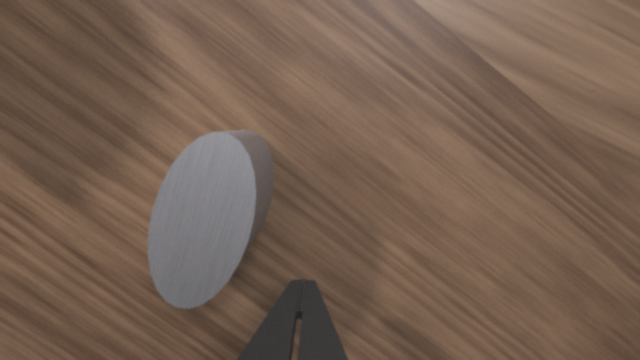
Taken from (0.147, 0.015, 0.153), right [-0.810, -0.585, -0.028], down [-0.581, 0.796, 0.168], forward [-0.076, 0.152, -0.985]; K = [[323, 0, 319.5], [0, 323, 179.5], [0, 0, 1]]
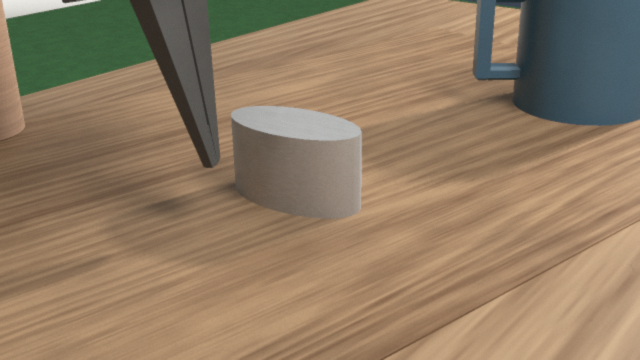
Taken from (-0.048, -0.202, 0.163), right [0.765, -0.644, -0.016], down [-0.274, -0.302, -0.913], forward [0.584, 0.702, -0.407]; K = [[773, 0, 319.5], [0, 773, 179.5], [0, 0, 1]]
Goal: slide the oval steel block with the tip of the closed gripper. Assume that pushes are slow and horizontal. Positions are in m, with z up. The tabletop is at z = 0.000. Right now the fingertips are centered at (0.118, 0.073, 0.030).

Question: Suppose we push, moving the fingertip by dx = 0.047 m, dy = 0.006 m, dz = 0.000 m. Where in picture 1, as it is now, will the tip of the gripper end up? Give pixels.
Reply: (200, 229)

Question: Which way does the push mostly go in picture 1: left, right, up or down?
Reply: left

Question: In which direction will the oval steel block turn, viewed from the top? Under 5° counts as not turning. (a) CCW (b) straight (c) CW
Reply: c

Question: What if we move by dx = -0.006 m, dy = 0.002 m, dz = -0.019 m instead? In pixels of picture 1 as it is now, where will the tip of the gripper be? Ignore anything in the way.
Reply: (313, 274)
